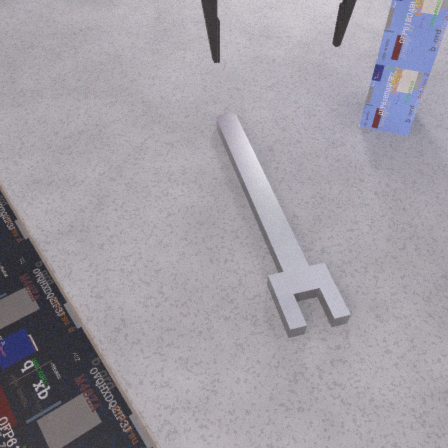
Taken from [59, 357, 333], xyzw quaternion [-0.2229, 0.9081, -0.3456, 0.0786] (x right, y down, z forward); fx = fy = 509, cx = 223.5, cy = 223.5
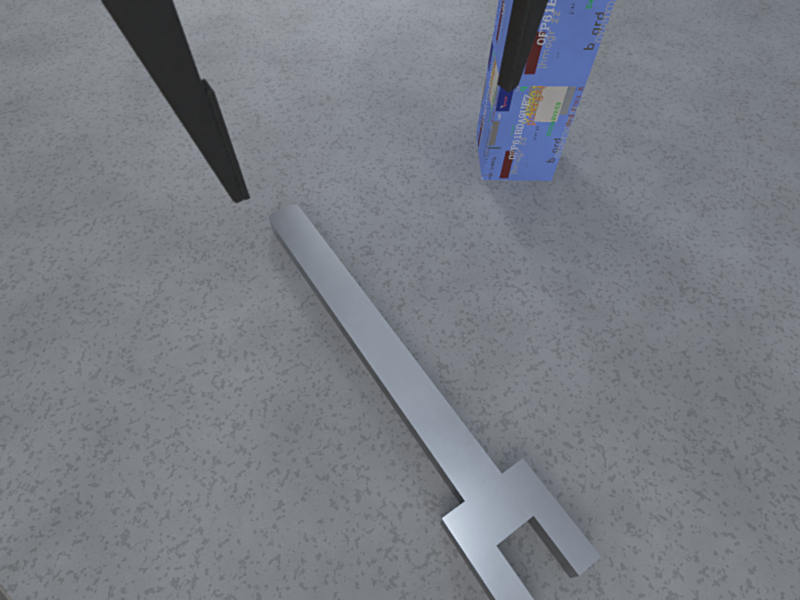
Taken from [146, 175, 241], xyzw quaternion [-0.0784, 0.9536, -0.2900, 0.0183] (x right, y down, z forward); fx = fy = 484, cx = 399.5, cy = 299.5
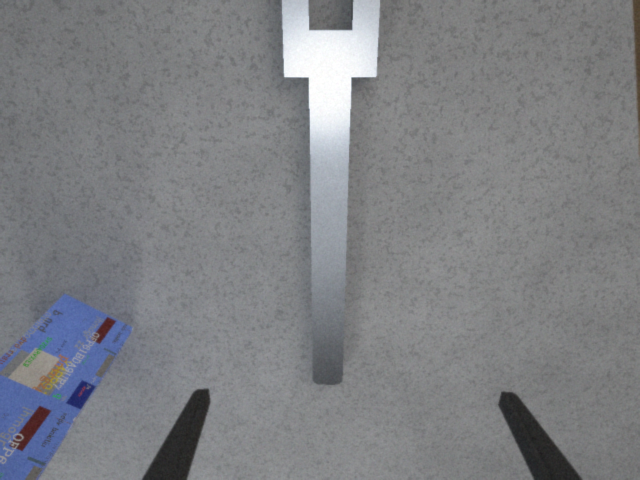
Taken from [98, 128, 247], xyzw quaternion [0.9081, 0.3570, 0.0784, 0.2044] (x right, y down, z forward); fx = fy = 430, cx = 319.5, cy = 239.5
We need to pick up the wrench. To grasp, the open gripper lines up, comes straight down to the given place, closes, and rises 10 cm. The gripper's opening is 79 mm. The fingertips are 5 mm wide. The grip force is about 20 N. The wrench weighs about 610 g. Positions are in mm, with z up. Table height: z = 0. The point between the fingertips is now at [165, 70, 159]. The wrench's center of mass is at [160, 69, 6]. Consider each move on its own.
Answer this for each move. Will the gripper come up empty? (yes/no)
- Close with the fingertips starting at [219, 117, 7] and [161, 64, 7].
yes
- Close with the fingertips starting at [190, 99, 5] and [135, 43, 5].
no
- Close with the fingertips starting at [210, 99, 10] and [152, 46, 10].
no
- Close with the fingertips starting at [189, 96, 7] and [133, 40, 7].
no
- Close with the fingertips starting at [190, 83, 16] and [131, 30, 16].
yes
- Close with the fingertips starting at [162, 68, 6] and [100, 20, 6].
yes
